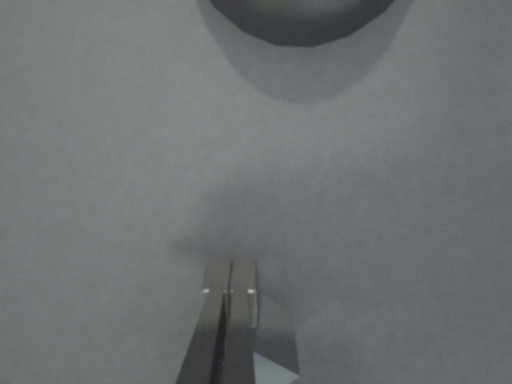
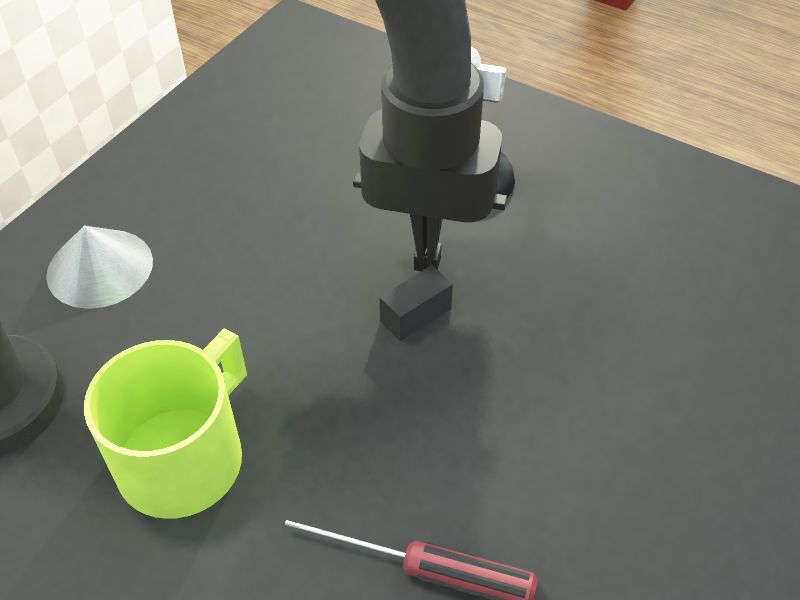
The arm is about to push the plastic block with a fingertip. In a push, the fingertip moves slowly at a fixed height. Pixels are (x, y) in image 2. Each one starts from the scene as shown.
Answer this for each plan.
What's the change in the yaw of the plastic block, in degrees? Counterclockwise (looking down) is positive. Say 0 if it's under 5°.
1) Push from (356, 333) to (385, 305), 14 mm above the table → -18
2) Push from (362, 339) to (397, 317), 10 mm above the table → 0
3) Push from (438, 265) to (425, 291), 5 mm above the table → 0
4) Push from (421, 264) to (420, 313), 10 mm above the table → -52
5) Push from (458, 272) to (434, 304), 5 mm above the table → -10
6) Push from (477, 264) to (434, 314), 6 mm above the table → -28
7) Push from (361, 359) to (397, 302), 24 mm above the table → -7
